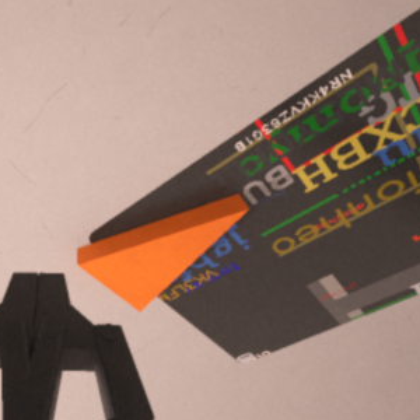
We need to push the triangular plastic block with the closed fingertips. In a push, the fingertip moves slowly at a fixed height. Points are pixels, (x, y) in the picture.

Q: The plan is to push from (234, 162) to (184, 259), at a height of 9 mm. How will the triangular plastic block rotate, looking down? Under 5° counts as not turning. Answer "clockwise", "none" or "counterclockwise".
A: clockwise
